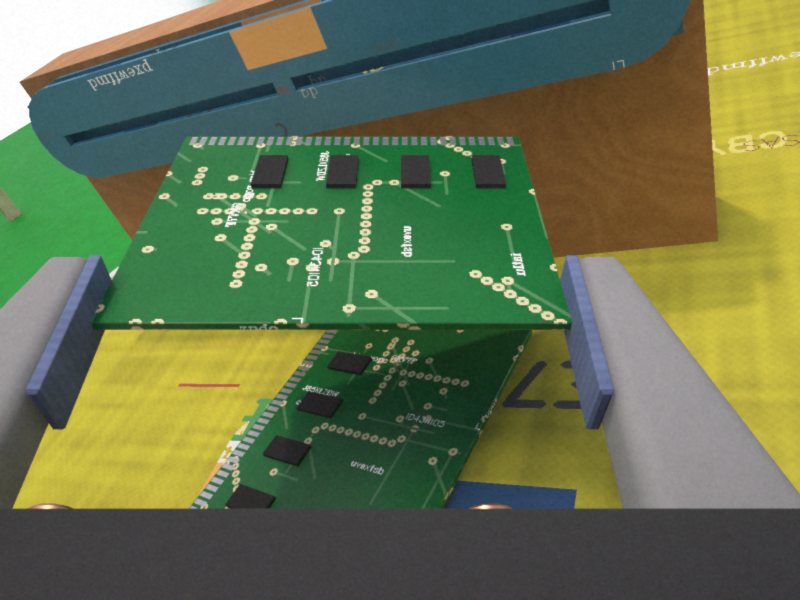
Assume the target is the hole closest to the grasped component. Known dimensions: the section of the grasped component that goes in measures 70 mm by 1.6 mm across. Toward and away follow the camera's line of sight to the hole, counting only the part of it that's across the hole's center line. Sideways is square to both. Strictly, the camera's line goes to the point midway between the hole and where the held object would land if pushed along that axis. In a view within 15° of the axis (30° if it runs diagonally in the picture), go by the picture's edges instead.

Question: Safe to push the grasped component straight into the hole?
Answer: Not yet. Swing the grasped component's tail end 12° to the left and 10° further from the camera, pivoting on its leading end. Turn it 20° anticlockwise, as seen from its tail end. Shift the grasped component 0.47 cm to the right and 1.82 cm nearer to the camera. Then slide it straight in.
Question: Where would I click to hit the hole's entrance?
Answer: x=434, y=49
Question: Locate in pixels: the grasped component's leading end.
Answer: x=352, y=139
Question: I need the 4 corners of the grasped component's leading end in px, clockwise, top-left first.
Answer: x=193, y=136, x=511, y=136, x=511, y=142, x=194, y=142
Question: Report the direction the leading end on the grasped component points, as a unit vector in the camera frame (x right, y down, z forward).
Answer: [0.00, -0.66, 0.75]
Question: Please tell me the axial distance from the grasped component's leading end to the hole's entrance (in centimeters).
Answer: 1.76 cm
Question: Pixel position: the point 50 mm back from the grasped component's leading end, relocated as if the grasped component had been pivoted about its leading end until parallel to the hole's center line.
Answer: x=252, y=296
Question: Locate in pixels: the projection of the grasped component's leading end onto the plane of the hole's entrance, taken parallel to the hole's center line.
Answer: x=377, y=101
